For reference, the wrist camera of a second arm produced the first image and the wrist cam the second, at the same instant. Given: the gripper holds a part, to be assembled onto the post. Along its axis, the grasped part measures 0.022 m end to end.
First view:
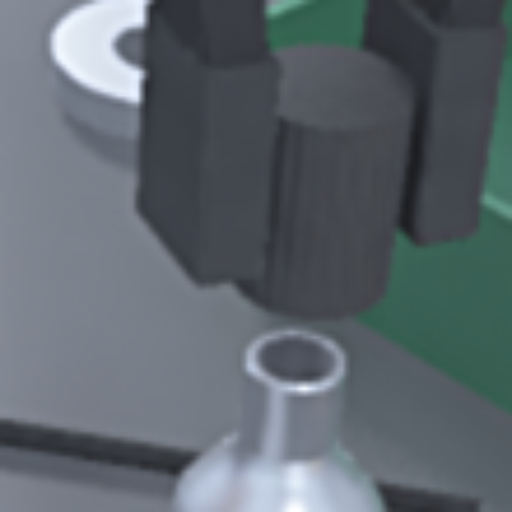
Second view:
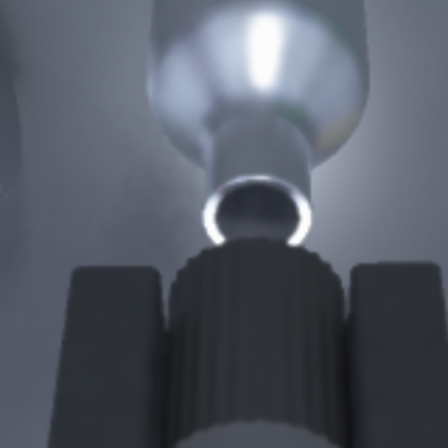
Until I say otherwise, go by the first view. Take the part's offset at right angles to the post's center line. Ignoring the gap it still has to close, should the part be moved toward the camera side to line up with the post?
No
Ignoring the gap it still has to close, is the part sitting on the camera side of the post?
Yes
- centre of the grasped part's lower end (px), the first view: (308, 276)
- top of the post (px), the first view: (296, 359)
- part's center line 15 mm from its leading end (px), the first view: (323, 149)
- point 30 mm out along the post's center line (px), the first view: (325, 111)
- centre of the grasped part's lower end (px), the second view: (256, 301)
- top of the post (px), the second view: (257, 219)
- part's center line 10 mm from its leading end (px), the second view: (256, 378)
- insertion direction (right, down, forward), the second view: [0.02, -0.78, 0.62]
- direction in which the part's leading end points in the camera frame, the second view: [0.02, -0.78, 0.63]
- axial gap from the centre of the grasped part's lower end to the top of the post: 11 mm
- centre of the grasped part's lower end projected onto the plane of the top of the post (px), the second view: (257, 224)
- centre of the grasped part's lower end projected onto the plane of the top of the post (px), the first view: (298, 362)
